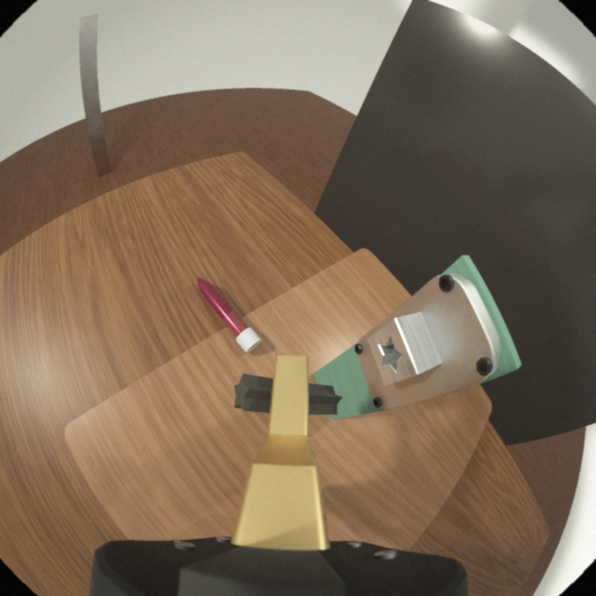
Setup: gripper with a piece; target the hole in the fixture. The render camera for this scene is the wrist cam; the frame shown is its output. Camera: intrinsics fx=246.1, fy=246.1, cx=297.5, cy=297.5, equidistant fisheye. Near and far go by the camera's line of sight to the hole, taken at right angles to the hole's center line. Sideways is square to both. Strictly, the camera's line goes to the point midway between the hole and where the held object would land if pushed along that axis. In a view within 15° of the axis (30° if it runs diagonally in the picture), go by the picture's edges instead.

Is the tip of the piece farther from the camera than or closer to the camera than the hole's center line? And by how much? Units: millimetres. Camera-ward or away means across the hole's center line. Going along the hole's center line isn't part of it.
farther, 15.9 mm

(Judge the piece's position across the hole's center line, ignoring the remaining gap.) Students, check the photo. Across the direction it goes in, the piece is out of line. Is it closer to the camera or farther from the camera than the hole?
Farther

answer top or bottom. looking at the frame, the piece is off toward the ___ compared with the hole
bottom

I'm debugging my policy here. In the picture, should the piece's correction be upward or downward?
Upward

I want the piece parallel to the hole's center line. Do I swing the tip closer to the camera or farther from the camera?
closer

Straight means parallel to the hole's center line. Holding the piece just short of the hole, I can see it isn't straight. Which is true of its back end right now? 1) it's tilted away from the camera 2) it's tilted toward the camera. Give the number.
2

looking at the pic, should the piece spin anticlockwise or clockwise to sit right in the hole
clockwise

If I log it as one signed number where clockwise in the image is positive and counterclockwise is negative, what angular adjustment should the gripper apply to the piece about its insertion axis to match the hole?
23°

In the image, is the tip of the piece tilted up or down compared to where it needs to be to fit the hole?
down

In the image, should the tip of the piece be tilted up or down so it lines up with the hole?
up

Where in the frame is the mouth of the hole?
[389, 355]

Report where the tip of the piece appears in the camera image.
[331, 401]

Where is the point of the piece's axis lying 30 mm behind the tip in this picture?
[265, 396]

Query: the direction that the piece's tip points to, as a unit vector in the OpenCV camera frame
[0.80, 0.30, 0.53]

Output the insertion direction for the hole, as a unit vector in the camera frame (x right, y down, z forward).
[0.92, -0.12, 0.36]

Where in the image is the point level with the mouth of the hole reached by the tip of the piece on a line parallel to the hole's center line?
[375, 385]

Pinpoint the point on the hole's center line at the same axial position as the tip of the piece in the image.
[341, 370]
